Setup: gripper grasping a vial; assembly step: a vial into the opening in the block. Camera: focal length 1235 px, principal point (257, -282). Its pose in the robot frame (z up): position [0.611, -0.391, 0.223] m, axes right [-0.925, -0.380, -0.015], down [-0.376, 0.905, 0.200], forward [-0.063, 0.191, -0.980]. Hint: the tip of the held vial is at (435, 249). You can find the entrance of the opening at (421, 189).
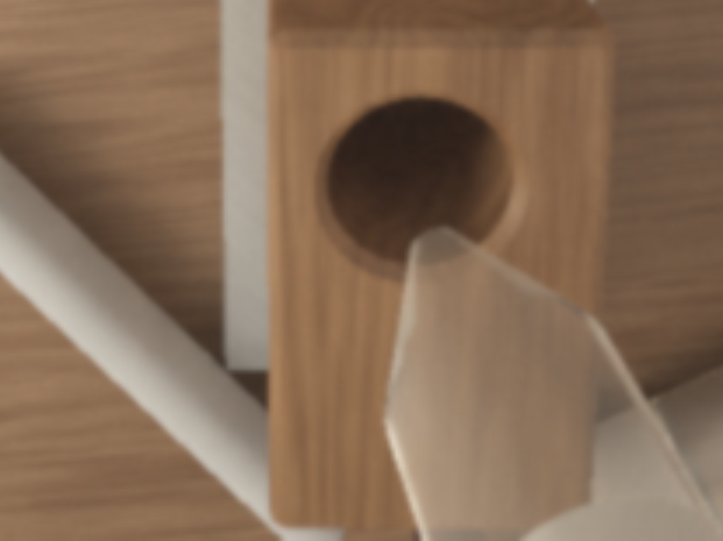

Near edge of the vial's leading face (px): (432, 228)
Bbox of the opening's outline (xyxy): [327, 104, 515, 272]
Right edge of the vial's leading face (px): (460, 242)
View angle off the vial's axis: 42.5°
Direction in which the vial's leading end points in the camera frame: [-0.17, -0.27, 0.95]
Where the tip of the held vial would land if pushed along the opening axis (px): (419, 169)

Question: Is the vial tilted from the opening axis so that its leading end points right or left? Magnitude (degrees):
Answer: 9.6° left

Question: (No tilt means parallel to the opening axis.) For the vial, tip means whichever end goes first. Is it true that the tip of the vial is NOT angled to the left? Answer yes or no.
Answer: no

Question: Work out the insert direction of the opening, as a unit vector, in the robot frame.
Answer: [0.00, 0.00, -1.00]

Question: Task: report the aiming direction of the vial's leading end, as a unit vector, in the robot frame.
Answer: [0.20, 0.00, -0.98]

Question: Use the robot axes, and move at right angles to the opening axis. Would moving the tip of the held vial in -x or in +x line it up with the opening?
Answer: -x

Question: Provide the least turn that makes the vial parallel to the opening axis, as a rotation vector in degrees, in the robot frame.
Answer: [0, 11, 0]

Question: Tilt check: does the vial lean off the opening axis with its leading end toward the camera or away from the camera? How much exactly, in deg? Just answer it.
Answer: 6.3° toward

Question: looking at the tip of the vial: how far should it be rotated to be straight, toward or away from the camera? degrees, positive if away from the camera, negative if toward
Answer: +6.3°

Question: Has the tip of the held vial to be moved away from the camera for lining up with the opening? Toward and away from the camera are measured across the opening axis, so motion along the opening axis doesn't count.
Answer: Yes

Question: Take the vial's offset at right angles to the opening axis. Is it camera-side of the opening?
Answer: Yes.
